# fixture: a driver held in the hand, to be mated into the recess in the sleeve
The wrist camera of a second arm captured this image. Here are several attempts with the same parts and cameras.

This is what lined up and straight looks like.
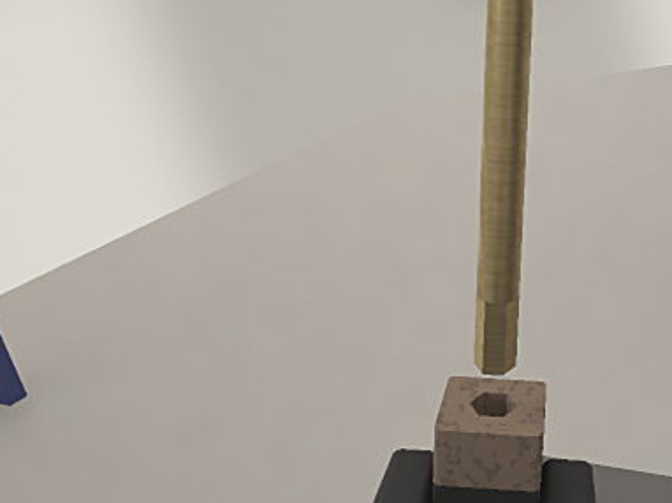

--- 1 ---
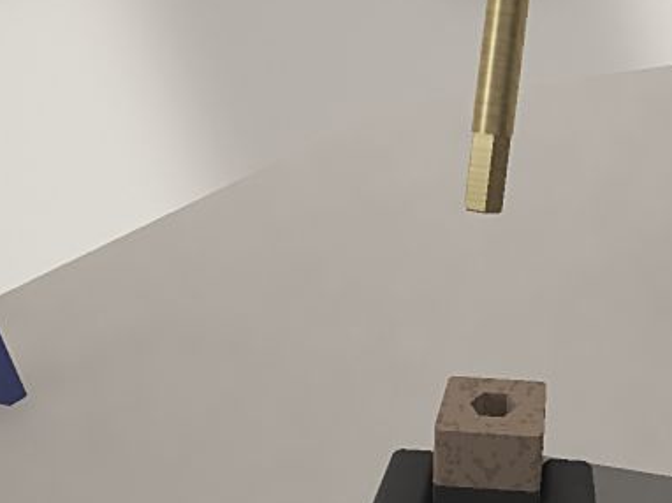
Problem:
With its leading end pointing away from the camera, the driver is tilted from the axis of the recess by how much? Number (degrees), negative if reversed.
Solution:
-10.6

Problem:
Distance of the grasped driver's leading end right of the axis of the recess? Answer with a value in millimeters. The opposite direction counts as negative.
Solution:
-2.4

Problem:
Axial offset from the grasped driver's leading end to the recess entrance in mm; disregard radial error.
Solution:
24.5 mm

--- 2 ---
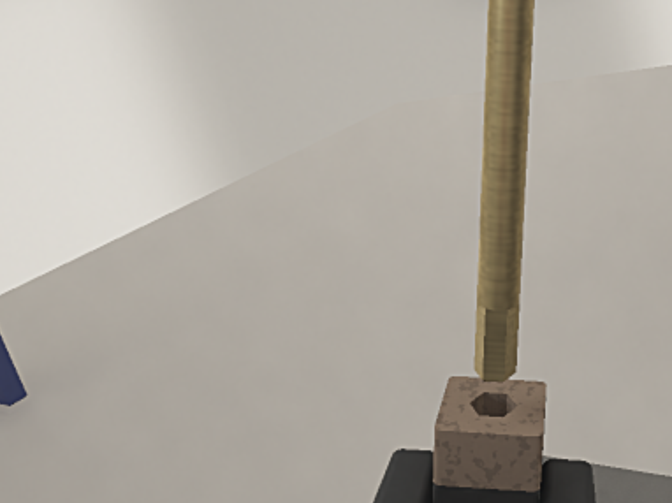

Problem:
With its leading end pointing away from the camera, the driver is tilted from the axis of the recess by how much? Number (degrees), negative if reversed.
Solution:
0.0

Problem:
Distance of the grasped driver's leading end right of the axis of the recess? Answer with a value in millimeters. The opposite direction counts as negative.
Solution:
0.1

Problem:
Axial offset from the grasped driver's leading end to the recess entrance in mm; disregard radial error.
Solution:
4.3 mm

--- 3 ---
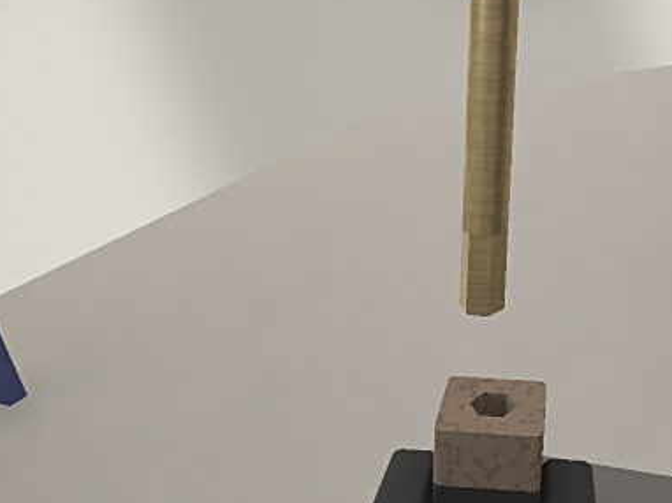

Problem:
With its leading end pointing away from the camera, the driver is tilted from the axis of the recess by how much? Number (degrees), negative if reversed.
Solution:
-1.6

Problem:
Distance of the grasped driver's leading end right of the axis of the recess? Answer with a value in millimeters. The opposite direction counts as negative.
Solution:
-1.9

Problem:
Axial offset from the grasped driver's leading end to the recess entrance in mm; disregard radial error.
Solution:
15.9 mm

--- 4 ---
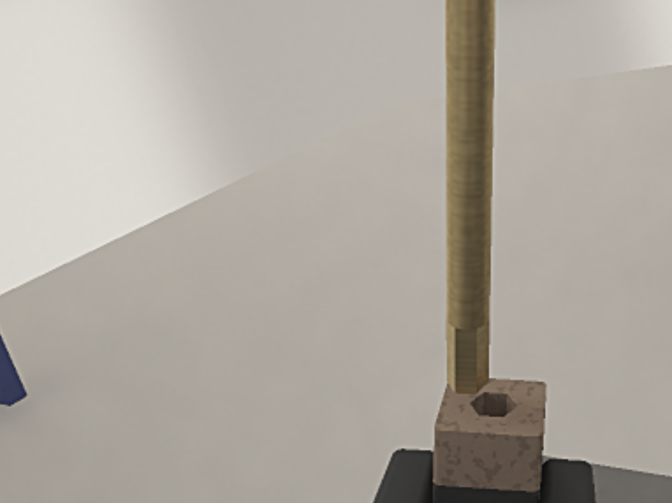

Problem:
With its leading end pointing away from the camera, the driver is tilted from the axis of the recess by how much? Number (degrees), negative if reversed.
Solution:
7.7

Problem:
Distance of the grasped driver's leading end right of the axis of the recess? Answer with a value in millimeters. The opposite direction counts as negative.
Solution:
-3.4

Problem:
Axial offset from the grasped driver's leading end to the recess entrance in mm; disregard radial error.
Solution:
2.7 mm

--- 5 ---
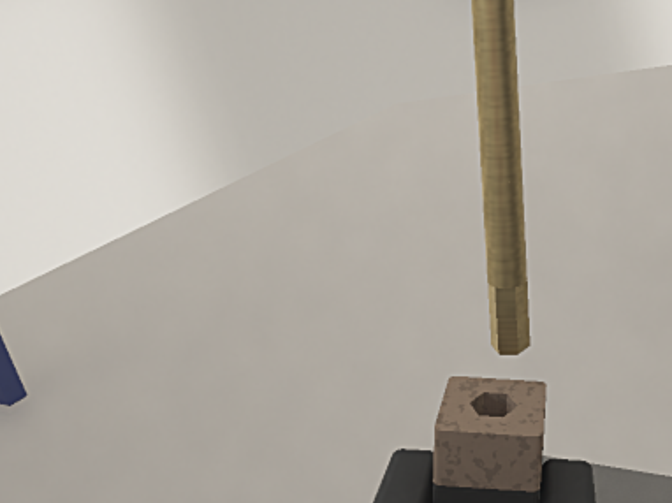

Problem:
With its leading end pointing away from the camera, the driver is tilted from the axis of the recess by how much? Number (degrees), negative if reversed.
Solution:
-0.3

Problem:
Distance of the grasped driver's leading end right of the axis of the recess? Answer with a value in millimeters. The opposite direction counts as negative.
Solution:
2.0

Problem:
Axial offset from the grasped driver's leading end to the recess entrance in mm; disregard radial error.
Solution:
3.6 mm

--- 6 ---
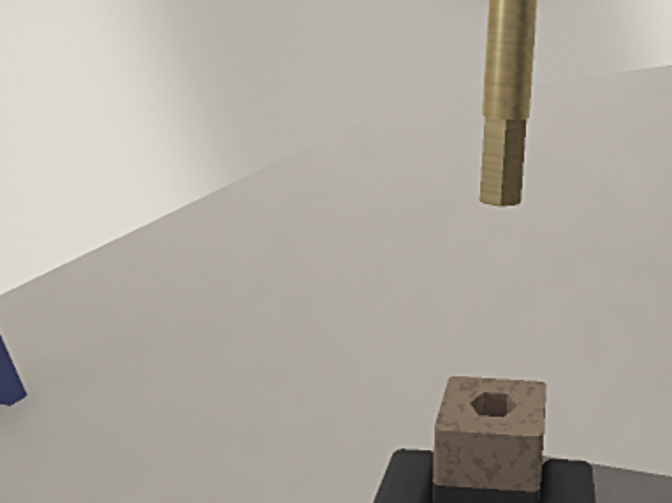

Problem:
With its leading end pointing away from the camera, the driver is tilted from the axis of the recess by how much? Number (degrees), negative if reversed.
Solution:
-4.1

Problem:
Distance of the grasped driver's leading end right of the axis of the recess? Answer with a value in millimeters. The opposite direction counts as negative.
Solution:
-0.2

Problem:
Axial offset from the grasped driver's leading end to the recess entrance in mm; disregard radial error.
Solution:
29.4 mm
